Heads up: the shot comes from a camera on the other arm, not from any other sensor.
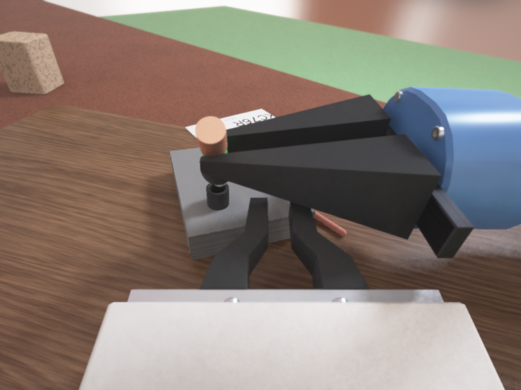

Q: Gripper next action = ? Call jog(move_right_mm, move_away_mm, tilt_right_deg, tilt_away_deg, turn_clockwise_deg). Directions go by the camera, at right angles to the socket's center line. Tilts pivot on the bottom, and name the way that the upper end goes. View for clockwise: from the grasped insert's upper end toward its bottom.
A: jog(-1.3, -0.6, 3, 34, 0)
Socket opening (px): (217, 187)
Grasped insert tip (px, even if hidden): (219, 179)
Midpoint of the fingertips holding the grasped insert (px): (202, 152)
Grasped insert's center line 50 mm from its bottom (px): (211, 133)
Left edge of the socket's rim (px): (209, 187)
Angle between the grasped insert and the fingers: 90.2 degrees
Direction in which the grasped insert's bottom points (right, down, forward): [-0.07, 0.29, 0.95]
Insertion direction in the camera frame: [-0.05, 0.78, 0.63]
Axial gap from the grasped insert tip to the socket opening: 5 mm
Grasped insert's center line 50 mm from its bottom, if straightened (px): (216, 84)
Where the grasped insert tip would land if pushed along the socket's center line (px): (220, 186)
